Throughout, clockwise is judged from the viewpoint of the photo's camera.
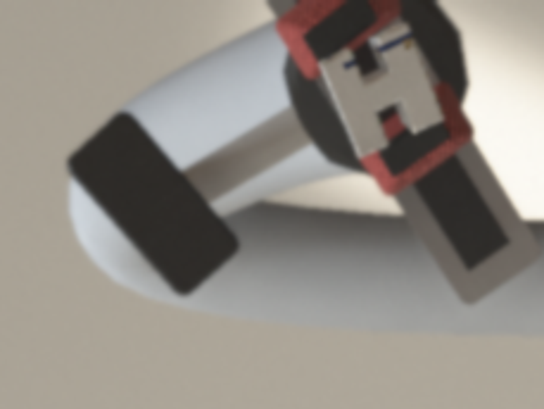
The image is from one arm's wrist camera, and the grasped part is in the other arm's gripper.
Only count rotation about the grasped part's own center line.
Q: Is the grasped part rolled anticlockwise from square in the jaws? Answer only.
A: no
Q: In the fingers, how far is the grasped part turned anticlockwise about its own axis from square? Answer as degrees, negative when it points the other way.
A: -11
